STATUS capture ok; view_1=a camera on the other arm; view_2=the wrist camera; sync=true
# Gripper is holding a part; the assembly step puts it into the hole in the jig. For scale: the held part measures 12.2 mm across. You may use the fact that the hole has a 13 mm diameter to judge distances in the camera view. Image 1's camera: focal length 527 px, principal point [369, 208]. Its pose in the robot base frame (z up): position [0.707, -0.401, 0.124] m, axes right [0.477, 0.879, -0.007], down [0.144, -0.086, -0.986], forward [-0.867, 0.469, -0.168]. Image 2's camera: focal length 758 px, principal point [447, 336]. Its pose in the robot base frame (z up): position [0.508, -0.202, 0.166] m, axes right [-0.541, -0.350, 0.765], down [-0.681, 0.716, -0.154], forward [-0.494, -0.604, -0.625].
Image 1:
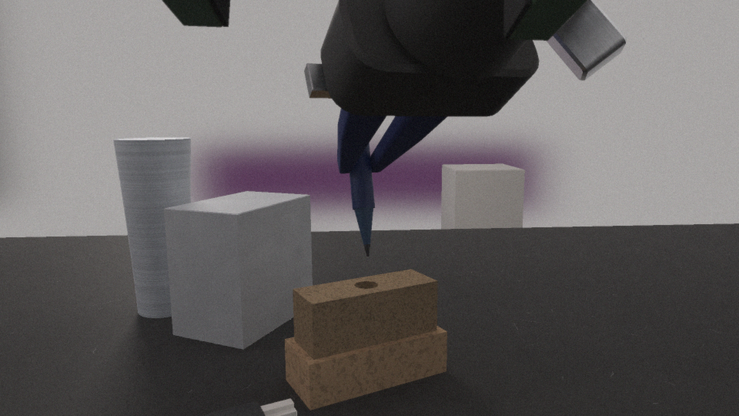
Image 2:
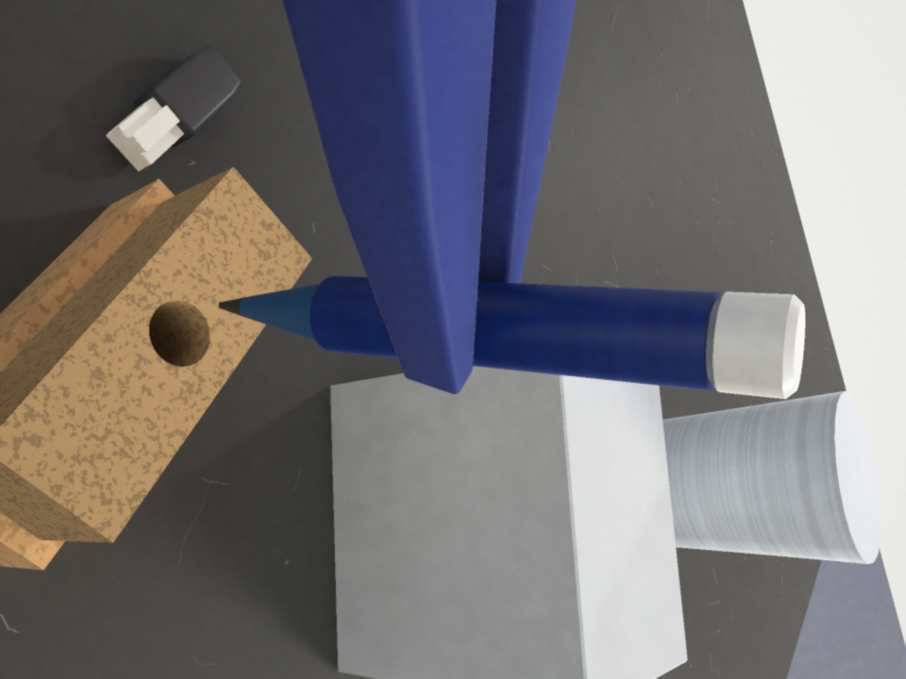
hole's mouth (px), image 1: [366, 284]
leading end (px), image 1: [368, 256]
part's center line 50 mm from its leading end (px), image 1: [359, 163]
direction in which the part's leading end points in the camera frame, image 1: [0.09, 0.99, -0.10]
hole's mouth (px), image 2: [180, 333]
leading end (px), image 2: [220, 305]
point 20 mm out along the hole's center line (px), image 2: [242, 315]
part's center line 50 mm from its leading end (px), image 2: [467, 323]
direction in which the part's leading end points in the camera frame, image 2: [-0.86, -0.07, 0.50]
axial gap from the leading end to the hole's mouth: 16.6 mm
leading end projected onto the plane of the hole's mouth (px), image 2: [170, 320]
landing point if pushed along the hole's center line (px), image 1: [368, 286]
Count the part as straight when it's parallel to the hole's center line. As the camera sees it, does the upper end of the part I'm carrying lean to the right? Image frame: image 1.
No
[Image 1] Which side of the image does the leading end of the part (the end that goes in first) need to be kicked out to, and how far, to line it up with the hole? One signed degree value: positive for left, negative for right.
5°
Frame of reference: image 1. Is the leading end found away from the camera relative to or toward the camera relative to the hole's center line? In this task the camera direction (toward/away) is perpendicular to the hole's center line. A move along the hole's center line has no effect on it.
toward
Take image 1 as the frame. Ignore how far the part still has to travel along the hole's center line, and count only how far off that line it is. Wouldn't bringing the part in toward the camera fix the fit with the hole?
No
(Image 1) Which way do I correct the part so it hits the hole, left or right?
left
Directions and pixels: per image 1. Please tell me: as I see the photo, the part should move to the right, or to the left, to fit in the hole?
To the left
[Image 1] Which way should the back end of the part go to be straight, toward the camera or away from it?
Toward the camera, by 15°.
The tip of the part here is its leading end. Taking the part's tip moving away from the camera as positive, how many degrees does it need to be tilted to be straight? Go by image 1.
15°
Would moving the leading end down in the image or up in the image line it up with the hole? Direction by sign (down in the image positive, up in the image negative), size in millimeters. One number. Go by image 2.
2.8
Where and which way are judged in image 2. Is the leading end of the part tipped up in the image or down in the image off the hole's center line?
up
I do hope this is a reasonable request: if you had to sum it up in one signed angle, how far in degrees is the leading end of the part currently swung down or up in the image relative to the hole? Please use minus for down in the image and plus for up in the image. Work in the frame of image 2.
+15°
